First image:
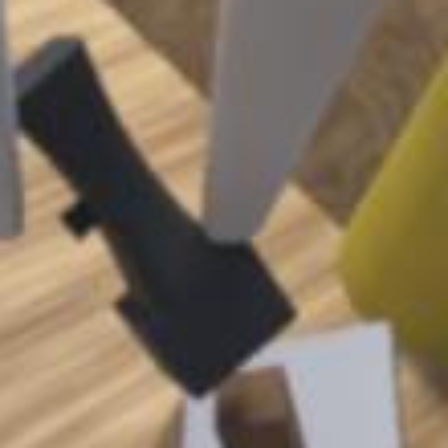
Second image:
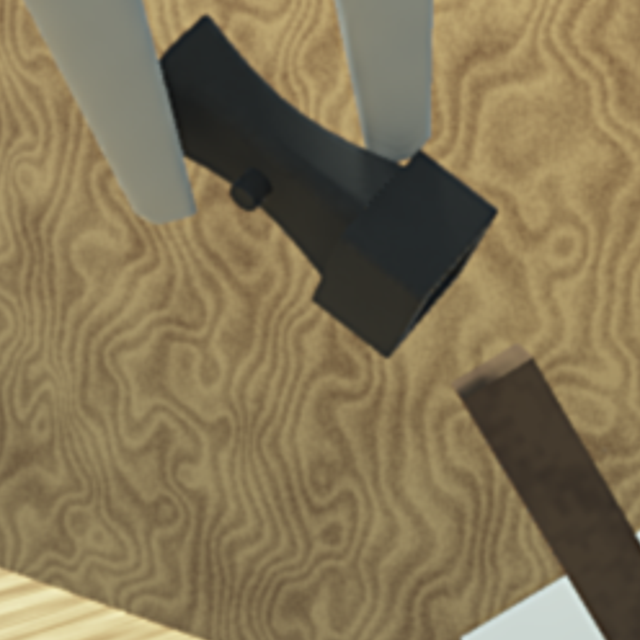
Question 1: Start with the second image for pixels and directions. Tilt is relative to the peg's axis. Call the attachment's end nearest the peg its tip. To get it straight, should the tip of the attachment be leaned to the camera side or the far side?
Lean it 17° to the far side.
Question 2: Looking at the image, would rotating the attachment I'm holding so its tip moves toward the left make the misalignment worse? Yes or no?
No
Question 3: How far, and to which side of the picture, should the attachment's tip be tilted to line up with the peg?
21° to the left
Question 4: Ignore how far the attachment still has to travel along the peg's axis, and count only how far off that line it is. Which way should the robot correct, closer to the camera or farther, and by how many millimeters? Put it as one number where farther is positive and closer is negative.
+2.2 mm
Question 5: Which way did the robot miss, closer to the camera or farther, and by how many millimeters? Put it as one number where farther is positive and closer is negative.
-2.2 mm
